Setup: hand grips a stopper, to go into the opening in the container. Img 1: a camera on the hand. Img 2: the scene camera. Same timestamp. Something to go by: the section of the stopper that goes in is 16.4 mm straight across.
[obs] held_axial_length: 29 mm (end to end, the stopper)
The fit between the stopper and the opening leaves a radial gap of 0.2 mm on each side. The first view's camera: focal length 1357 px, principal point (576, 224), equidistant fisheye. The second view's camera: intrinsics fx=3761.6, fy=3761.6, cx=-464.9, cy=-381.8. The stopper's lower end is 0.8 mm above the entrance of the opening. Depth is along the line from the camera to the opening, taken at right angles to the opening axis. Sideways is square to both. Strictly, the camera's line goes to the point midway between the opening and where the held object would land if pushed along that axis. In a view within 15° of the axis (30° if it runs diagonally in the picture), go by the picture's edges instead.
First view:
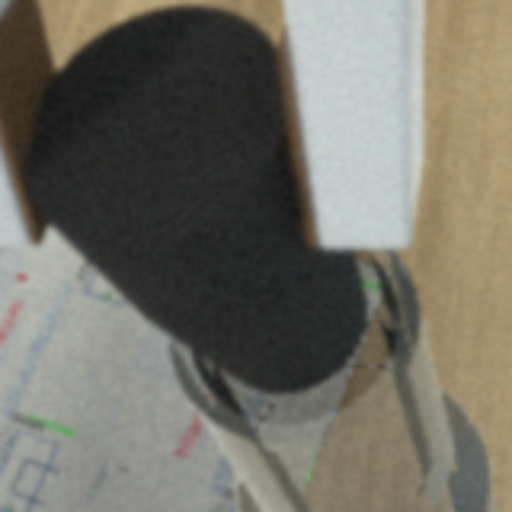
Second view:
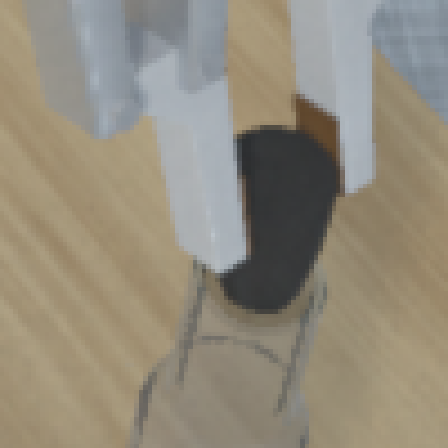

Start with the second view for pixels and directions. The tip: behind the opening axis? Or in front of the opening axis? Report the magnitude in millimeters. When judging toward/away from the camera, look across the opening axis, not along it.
0 mm
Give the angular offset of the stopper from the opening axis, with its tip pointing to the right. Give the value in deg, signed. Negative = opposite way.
2
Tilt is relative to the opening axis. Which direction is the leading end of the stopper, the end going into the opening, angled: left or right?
right
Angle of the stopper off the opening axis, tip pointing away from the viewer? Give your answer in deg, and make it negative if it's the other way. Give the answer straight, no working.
6
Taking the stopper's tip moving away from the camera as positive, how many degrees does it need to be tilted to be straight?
-6°
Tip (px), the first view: (289, 318)
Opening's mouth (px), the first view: (292, 323)
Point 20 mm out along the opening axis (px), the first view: (237, 189)
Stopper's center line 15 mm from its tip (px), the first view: (225, 228)
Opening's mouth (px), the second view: (259, 278)
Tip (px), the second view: (260, 276)
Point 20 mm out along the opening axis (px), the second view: (280, 200)
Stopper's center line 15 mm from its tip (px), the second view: (268, 225)
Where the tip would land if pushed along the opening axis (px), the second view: (259, 279)
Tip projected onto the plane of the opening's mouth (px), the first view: (291, 323)
